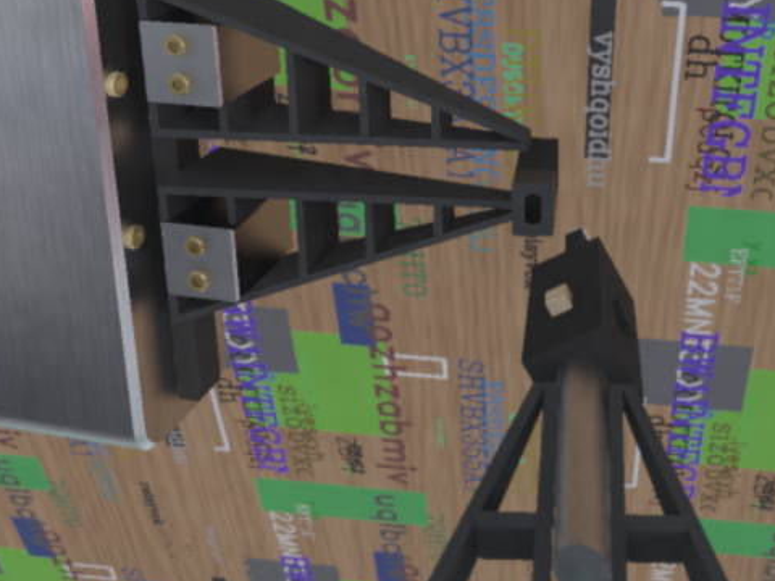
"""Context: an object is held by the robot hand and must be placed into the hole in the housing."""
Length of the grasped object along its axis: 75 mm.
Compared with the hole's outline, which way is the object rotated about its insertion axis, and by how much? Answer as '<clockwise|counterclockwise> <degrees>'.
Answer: counterclockwise 28
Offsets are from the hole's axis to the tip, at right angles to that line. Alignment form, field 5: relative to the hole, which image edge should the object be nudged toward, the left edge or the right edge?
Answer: Left edge
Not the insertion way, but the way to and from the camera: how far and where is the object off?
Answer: 2.7 mm too far from the camera
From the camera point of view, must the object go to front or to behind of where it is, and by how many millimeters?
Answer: To front, 2.7 mm
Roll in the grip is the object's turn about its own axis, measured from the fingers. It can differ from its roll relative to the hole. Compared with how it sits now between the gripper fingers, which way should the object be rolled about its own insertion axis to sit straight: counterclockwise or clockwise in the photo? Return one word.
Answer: clockwise
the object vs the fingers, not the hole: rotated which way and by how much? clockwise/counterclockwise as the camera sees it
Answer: counterclockwise, 28°
